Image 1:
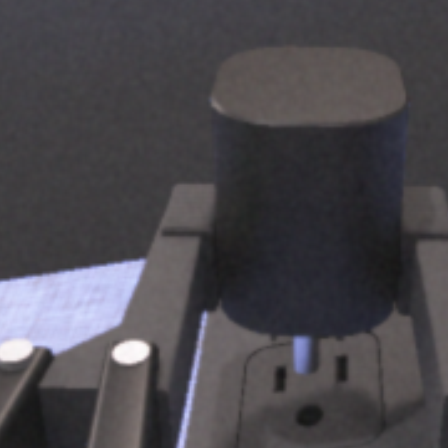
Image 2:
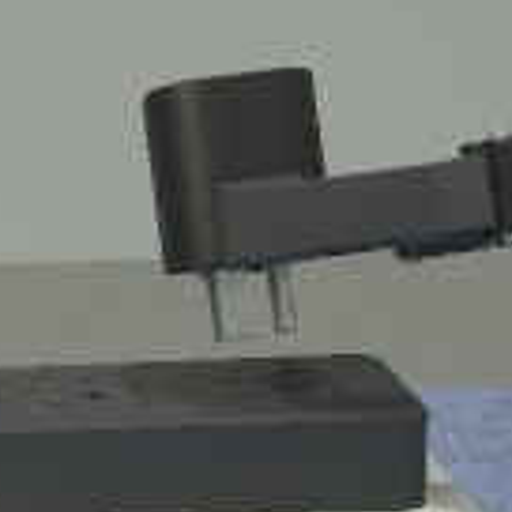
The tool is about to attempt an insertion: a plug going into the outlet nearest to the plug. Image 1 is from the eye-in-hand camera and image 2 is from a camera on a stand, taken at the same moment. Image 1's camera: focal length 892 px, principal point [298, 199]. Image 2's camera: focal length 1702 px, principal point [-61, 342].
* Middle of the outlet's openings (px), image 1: [310, 392]
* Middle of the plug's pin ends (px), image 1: [306, 348]
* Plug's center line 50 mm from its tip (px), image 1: [309, 101]
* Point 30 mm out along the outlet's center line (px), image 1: [269, 274]
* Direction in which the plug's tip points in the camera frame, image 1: [-0.01, 0.88, 0.47]
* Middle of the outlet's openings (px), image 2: [261, 388]
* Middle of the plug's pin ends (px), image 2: [258, 336]
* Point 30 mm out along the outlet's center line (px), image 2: [261, 249]
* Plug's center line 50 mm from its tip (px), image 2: [227, 102]
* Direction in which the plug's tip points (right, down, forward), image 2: [0.13, 0.99, -0.01]
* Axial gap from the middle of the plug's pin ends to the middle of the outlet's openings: 11.0 mm
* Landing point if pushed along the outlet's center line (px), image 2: [258, 386]
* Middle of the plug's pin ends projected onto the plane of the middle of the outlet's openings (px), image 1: [320, 389]
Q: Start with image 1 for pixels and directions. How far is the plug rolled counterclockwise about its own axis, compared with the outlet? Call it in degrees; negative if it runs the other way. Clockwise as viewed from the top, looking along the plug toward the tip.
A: 1.4
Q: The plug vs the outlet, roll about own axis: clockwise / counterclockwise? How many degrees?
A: Counterclockwise, 1.4°
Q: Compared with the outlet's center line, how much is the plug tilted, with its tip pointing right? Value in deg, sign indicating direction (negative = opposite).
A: -15.4
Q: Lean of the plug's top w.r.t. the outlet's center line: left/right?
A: Right
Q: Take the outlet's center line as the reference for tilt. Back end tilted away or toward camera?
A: away
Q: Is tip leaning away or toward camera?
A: toward
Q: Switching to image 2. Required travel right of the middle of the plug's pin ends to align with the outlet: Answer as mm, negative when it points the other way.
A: 0.7
